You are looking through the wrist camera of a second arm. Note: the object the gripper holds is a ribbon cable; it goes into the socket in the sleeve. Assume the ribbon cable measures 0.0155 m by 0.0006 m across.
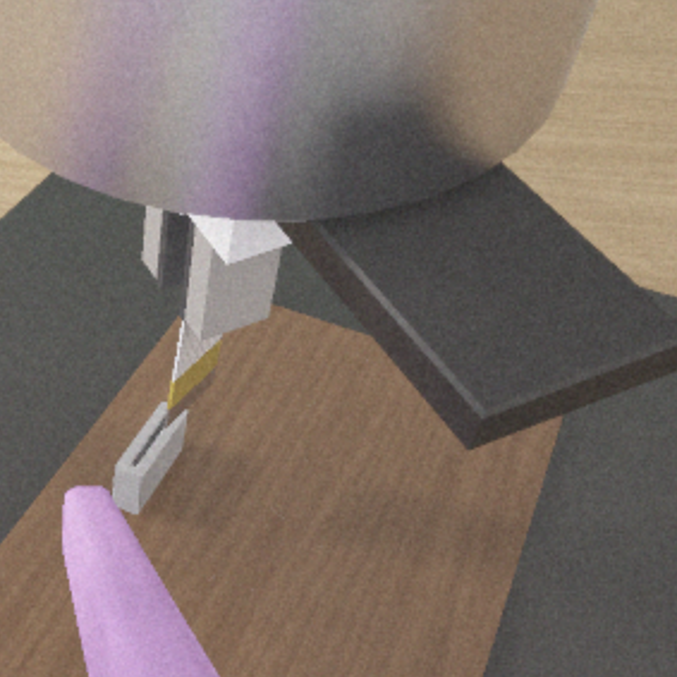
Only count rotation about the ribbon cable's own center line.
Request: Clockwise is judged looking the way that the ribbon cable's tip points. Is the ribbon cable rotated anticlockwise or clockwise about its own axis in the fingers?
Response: Anticlockwise
